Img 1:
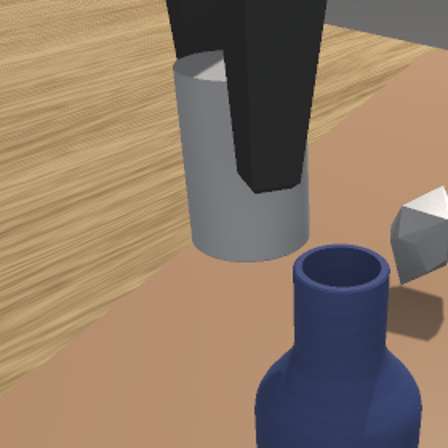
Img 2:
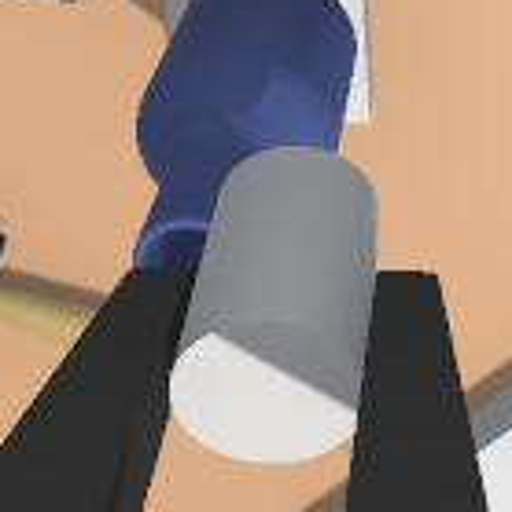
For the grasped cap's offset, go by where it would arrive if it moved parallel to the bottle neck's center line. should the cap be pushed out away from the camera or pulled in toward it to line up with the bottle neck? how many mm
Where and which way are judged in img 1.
pulled in toward the camera, 8.6 mm
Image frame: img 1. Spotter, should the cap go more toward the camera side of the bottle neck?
Yes
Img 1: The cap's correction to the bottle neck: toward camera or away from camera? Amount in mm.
Toward camera, 8.6 mm.
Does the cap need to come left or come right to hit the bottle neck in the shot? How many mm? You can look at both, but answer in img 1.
Right, 13.5 mm
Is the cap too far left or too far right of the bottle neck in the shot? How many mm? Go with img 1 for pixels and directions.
Left, 13.5 mm
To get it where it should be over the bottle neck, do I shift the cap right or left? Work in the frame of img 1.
right
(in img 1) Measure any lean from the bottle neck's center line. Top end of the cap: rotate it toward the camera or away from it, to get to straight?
Toward
